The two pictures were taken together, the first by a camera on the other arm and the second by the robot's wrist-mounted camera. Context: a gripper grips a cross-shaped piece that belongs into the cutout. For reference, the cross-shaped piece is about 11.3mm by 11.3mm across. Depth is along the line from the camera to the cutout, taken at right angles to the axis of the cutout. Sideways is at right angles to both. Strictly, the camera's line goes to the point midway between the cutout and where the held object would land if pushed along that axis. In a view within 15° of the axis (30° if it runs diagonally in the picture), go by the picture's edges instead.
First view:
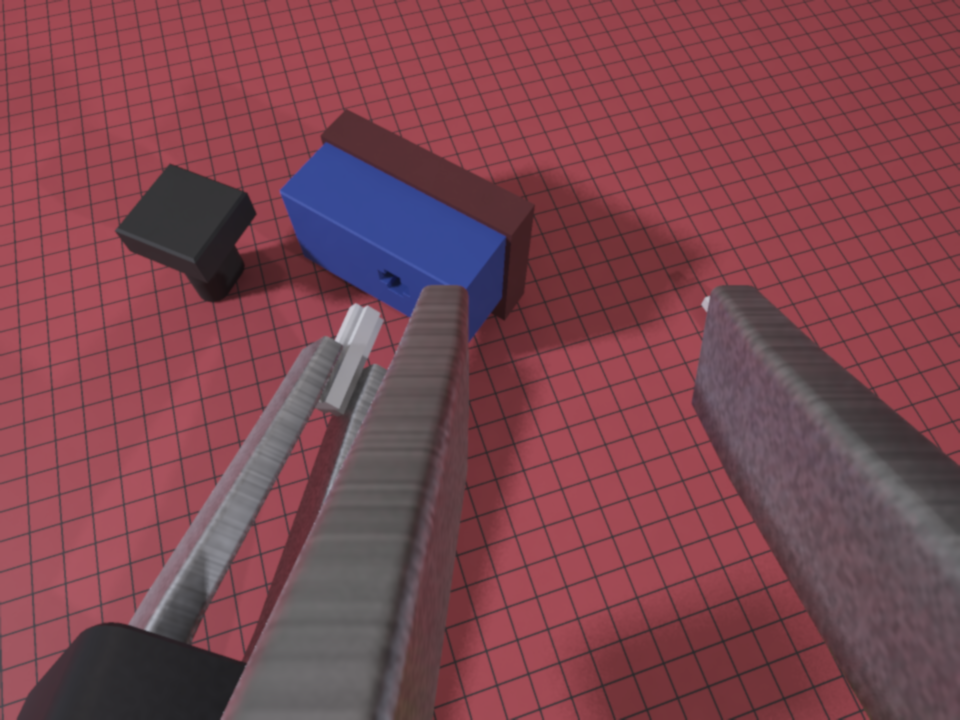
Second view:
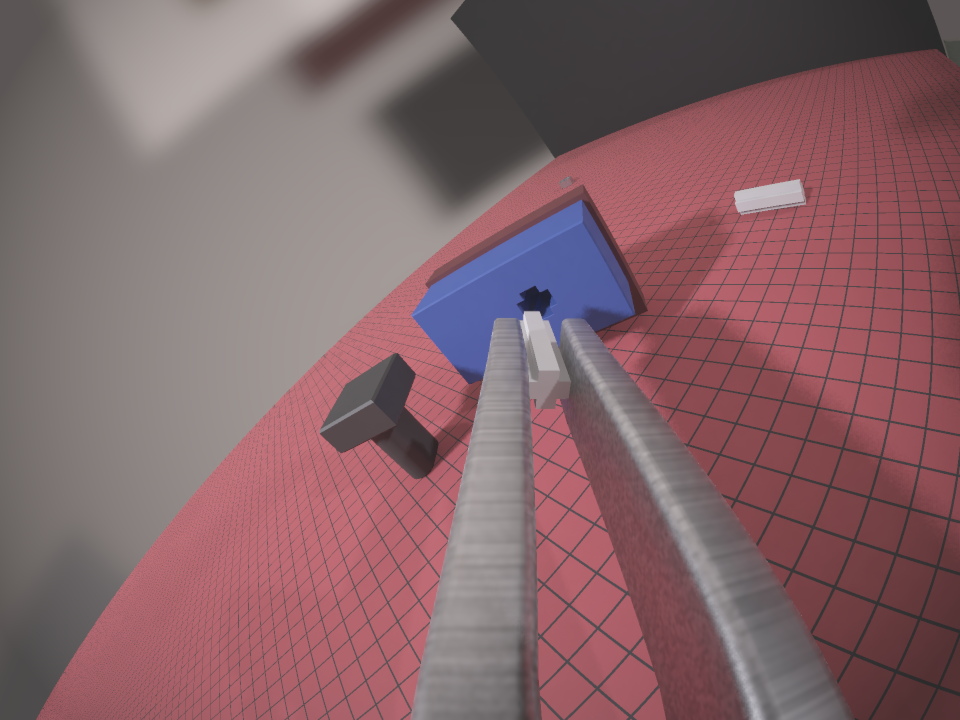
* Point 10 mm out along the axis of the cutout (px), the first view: (377, 303)
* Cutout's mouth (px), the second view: (536, 304)
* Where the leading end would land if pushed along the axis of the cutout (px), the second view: (535, 305)
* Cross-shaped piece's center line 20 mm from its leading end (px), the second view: (538, 357)
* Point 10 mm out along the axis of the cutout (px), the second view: (534, 318)
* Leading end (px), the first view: (367, 313)
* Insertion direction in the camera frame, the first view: [0.54, -0.76, 0.37]
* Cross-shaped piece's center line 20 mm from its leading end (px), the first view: (345, 363)
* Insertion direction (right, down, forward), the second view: [0.21, -0.60, 0.77]
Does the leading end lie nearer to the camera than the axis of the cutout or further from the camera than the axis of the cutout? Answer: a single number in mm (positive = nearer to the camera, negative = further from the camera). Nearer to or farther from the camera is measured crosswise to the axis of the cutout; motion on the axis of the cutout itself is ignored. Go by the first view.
-0.4
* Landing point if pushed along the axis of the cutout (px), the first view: (392, 282)
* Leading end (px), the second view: (530, 327)
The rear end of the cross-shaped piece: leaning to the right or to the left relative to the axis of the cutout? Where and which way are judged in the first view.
Right
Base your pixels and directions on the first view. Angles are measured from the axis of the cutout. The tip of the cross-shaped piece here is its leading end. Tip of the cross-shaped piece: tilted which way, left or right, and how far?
14° to the left
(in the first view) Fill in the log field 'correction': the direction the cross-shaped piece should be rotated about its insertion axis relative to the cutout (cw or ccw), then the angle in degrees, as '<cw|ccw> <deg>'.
ccw 35
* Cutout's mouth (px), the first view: (393, 283)
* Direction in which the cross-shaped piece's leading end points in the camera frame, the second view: [0.00, -0.49, 0.87]
